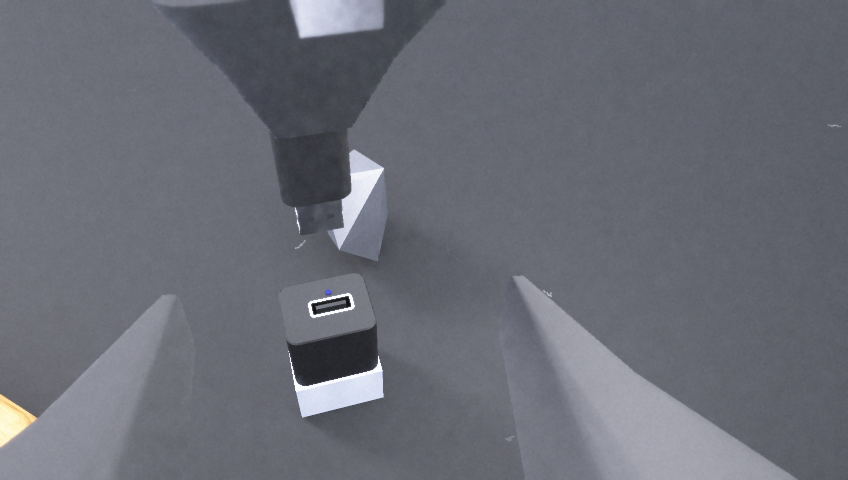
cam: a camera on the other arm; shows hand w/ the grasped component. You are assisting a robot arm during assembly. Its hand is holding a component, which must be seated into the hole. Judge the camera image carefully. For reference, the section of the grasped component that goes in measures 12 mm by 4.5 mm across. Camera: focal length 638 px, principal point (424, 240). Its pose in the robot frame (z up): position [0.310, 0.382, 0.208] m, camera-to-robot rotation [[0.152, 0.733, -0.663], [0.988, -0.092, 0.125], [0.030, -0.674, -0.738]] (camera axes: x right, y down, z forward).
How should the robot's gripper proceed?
It's lined up and straight, so guide it straight in.
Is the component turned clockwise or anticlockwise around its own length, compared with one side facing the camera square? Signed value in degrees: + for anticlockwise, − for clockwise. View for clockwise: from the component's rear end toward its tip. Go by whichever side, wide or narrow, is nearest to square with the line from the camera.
+5
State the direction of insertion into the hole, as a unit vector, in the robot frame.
[0.00, 0.00, -1.00]
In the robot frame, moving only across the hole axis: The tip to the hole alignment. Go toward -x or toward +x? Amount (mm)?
0.0 mm
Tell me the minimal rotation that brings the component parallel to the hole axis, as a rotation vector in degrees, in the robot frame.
[0, 0, 0]
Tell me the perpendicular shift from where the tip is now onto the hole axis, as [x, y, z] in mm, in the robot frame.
[0.0, 0.0, 0.0]
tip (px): (321, 226)
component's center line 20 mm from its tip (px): (314, 171)
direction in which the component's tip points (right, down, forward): [-0.03, 0.67, 0.74]
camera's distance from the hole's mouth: 20.4 cm
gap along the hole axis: 36.1 mm
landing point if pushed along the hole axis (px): (331, 305)
